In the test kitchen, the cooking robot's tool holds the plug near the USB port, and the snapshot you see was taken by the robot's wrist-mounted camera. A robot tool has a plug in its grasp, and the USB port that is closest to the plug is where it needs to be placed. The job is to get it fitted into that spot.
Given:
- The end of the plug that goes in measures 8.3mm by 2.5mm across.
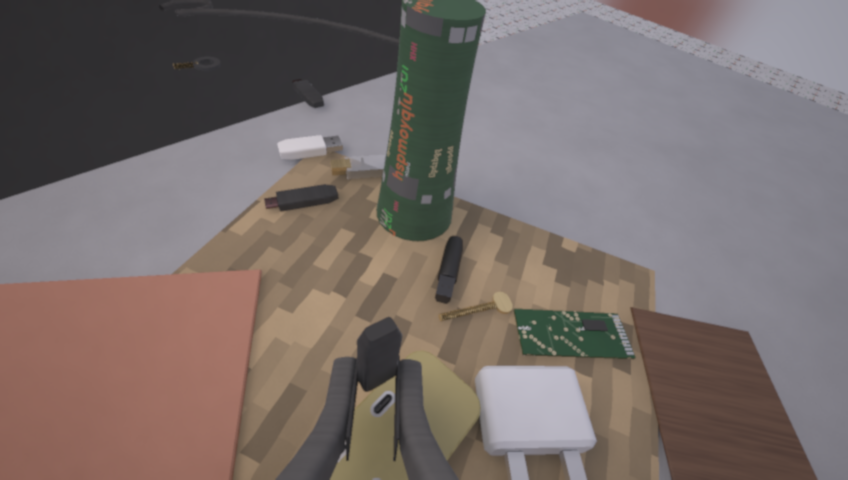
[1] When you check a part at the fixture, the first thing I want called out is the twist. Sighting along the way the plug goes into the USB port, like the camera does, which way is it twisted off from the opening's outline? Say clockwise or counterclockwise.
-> clockwise
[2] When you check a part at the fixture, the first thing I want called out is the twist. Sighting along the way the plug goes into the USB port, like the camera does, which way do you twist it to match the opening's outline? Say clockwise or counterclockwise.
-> counterclockwise
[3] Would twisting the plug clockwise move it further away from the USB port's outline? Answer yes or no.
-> Yes
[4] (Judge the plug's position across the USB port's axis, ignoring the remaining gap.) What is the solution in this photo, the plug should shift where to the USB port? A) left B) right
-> B
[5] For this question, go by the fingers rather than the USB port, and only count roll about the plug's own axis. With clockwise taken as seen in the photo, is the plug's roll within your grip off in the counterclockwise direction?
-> Yes
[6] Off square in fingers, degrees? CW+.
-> -31.9°
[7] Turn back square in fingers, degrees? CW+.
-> +31.9°
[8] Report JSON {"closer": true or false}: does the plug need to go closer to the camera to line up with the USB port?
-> {"closer": true}
